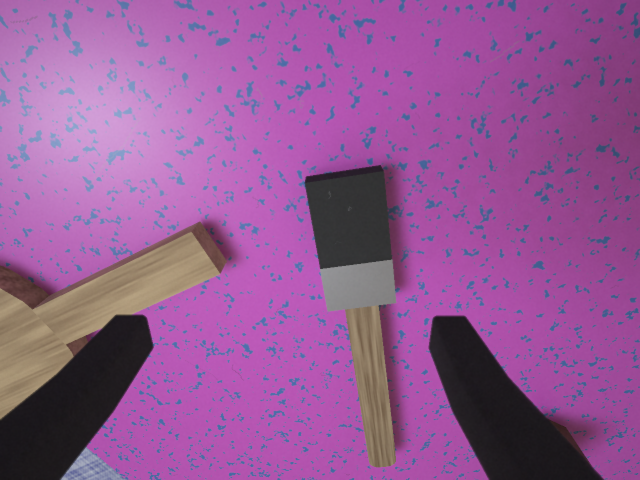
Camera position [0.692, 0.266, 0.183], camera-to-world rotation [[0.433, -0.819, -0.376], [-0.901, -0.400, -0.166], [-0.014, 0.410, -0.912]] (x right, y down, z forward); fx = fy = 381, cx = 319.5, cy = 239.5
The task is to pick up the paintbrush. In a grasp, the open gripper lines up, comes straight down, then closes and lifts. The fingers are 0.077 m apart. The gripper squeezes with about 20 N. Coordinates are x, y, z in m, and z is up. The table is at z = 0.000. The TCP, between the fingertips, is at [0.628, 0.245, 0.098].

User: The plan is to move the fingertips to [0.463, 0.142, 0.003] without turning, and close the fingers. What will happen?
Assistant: The fingers miss it, and close on air.

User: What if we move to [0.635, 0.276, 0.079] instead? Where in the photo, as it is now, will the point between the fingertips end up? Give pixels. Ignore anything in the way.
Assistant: [211, 241]
